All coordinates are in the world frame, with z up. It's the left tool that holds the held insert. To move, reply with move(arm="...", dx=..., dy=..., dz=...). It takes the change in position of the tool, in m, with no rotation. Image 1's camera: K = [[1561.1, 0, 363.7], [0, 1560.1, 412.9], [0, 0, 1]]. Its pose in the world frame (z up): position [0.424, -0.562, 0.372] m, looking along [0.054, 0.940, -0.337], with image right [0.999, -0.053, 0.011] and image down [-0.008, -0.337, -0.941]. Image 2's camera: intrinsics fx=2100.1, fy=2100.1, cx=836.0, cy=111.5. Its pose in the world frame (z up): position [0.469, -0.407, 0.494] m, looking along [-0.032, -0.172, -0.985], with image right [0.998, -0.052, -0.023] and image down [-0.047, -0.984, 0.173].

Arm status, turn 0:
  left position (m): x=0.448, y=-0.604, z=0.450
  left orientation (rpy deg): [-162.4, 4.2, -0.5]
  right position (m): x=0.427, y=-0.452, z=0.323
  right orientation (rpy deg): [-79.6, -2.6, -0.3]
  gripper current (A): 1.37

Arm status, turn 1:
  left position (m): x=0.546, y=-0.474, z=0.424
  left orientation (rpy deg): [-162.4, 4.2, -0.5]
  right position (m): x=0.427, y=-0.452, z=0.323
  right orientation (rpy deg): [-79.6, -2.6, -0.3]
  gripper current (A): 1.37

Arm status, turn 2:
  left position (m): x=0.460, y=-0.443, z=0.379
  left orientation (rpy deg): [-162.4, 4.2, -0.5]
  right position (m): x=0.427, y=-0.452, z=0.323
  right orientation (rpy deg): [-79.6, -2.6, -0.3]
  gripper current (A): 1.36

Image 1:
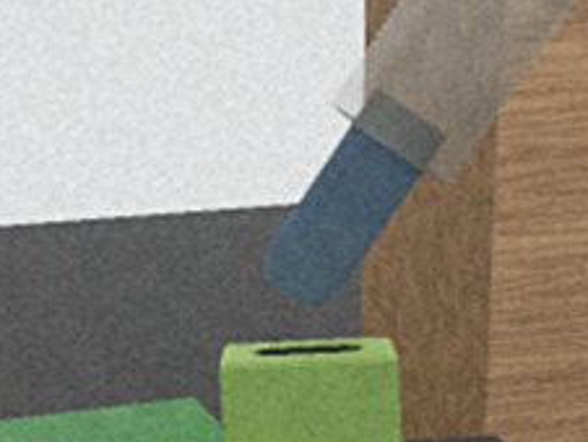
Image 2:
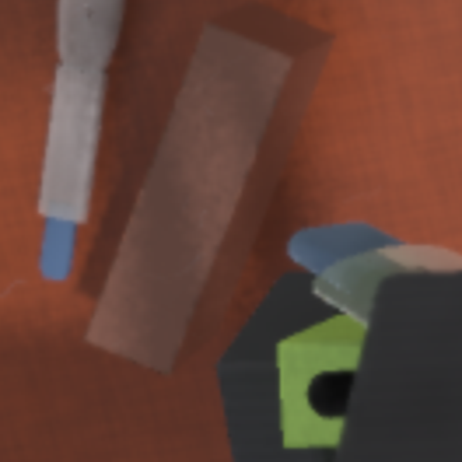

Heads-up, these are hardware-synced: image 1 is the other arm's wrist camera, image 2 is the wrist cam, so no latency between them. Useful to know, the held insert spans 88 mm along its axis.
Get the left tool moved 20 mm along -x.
move(arm="left", dx=-0.020, dy=0.000, dz=0.000)
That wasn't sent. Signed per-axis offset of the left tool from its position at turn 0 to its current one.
x=0.012, y=0.161, z=-0.071
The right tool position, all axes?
x=0.427, y=-0.452, z=0.323
